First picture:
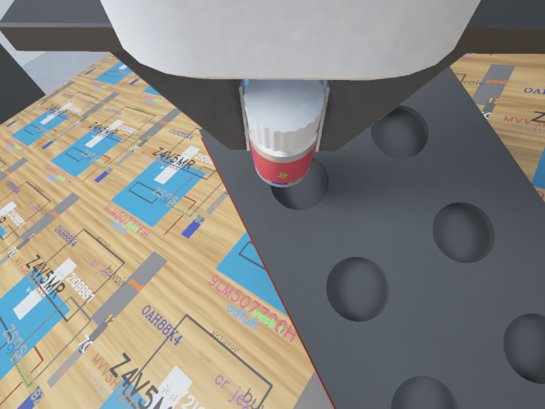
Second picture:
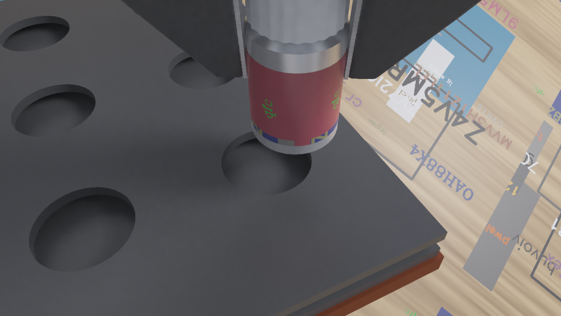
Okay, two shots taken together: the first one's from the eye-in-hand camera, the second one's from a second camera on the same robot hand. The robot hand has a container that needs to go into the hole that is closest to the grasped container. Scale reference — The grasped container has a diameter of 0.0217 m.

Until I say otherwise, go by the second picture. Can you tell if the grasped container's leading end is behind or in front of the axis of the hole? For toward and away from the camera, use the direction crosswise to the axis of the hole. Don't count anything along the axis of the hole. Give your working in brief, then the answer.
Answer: The second picture: leading end at [294, 127], hole at [266, 159]
The first picture: leading end at [282, 162], hole at [299, 181]
Let g be the gap along the axis, d the offset away from the second picture's camera, and s the offset to the right in the second picture
s ≈ 7.6 mm
In the second picture it looks 8.0 mm out along the axis: 0.69 g + 0.72 d - 0.03 s = 8.0
In the first picture it looks 5.8 mm out along the axis: 0.27 g - 0.93 d - 0.25 s = 5.8
Solving: g = 15.8 mm, d = -3.7 mm
So: In front
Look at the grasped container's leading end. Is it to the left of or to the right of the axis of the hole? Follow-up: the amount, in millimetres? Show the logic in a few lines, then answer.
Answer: Leading end at [294, 127], hole at [266, 159]
Gap along the axis ≈ 15.7 mm
Pushed straight in, it lands at [293, 169]
Its miss has a component of 26.7 px to the right
Scale that way ≈ 3.53 px/mm
Offset = 26.7 / 3.53 = 7.6 mm
So: Right, 7.6 mm
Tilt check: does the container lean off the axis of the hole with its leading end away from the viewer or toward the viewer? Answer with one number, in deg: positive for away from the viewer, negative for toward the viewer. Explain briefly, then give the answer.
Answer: If it were straight, the container would be seen about 48° from end-on
It's seen about 44° from end-on
Its tail end leans 48 - 44 = 4° toward the viewer, so its leading end points away from the viewer
So: 4
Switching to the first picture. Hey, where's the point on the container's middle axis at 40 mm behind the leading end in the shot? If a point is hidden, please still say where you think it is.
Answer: [283, 106]
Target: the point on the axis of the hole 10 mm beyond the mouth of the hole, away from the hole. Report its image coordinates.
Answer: [300, 174]
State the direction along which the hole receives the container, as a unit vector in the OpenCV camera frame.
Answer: [0.02, 0.20, 0.98]
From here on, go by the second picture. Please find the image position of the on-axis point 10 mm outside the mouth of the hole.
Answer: [265, 134]
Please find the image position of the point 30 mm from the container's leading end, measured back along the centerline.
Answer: [296, 26]
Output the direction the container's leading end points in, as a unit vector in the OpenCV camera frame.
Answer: [0.01, 0.65, 0.76]
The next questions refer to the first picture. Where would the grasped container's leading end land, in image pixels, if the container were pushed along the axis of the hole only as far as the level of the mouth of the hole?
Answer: [281, 173]
